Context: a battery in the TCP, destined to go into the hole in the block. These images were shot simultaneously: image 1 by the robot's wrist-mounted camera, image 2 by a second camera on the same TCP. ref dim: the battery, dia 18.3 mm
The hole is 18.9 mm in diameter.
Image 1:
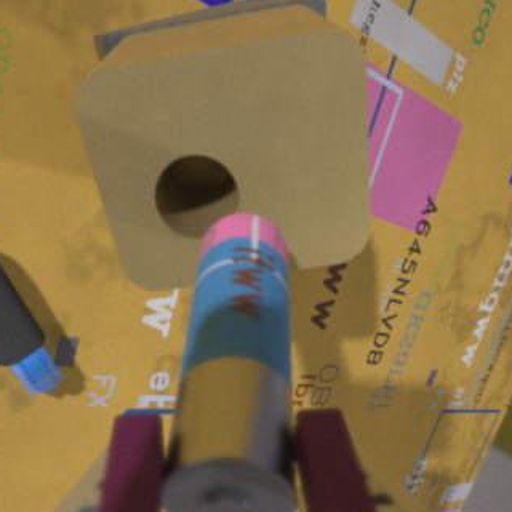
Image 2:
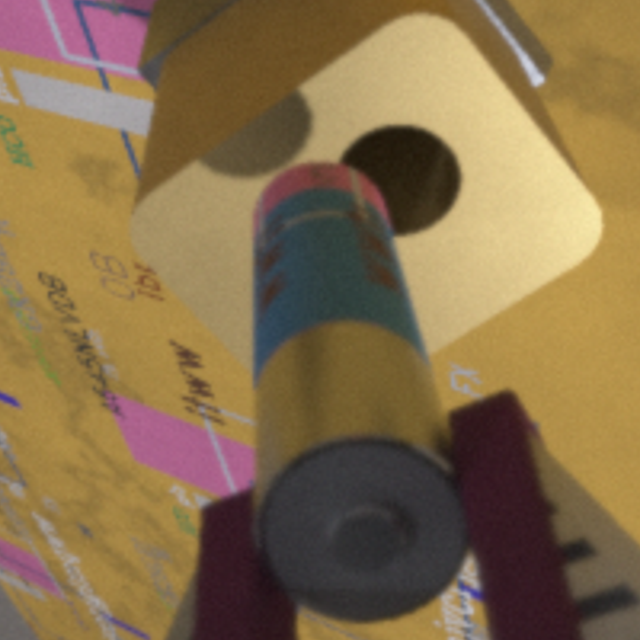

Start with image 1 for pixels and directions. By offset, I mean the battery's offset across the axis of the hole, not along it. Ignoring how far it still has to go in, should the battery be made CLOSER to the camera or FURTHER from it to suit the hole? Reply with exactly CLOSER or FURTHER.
CLOSER

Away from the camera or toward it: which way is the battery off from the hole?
away

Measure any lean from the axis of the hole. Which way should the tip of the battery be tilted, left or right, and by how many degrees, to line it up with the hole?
Left, 4 degrees

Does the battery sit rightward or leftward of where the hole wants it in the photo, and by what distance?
Rightward, 10 mm

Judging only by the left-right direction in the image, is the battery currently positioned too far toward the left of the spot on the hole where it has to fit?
No

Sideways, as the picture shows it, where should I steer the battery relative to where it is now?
Further left

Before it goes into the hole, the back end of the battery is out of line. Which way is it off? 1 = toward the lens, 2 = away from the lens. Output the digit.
2
